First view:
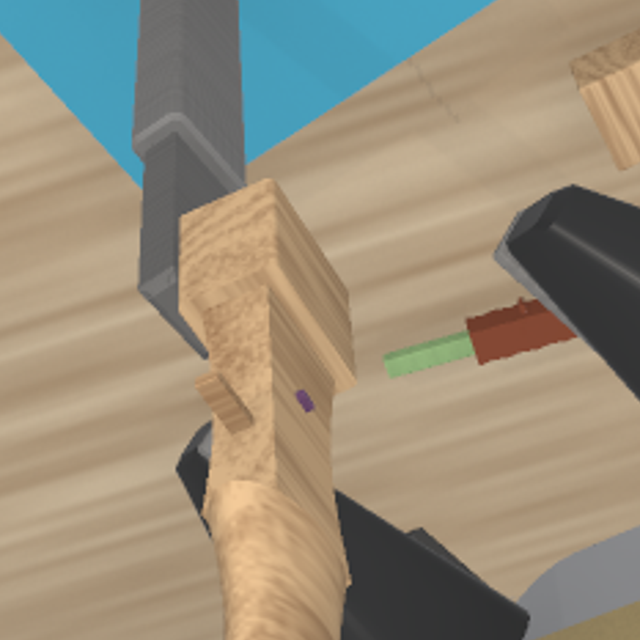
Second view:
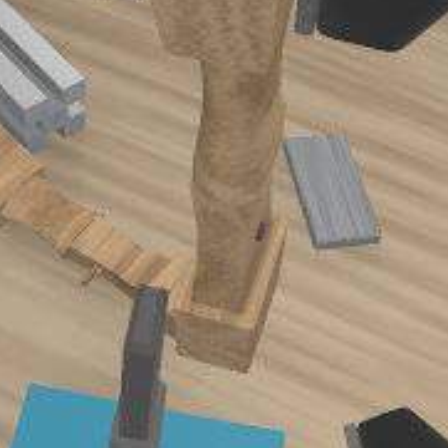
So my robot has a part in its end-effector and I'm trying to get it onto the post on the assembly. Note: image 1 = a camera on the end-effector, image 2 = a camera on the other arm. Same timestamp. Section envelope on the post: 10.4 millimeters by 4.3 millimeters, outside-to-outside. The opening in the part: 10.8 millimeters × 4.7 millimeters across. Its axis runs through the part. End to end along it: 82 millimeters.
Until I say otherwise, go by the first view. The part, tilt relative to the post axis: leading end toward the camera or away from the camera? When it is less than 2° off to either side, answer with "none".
toward

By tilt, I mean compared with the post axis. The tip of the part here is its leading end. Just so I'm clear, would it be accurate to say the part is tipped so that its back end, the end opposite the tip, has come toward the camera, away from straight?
No

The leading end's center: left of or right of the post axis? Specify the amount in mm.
right, 7 mm

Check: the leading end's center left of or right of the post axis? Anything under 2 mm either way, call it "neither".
right

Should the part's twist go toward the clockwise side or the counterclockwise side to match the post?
counterclockwise

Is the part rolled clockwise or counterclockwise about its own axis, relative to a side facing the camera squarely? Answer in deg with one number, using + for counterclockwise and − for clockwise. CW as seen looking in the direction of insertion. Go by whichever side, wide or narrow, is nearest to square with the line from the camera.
26

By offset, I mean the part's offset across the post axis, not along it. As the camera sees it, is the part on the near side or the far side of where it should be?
the near side

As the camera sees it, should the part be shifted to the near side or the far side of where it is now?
the far side
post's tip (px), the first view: [188, 320]
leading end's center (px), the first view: [265, 255]
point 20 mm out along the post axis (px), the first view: [187, 451]
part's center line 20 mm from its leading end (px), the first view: [271, 404]
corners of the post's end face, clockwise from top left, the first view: [141, 295], [172, 275], [235, 344], [204, 363]
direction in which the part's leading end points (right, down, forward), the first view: [-0.05, -0.62, 0.78]
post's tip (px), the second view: [146, 315]
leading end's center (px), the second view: [229, 312]
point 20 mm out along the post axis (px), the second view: [154, 222]
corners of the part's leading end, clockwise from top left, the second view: [211, 252], [281, 271], [247, 376], [174, 354]
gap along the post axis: 1 mm
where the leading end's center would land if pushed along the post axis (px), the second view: [228, 316]
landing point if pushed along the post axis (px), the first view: [264, 248]
